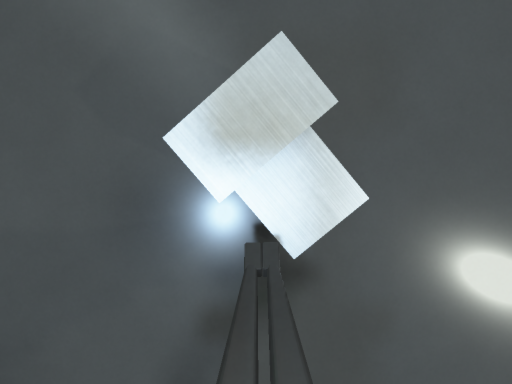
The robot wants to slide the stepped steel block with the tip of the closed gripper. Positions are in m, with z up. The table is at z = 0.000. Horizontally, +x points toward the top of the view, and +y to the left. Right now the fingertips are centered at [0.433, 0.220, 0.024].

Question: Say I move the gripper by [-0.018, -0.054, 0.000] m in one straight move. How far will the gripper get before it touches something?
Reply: All the way

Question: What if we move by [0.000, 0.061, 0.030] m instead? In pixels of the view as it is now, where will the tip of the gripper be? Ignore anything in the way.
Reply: [114, 267]

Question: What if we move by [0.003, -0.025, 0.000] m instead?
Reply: [309, 241]

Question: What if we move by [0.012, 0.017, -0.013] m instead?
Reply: [231, 219]

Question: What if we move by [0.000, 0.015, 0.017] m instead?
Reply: [229, 257]
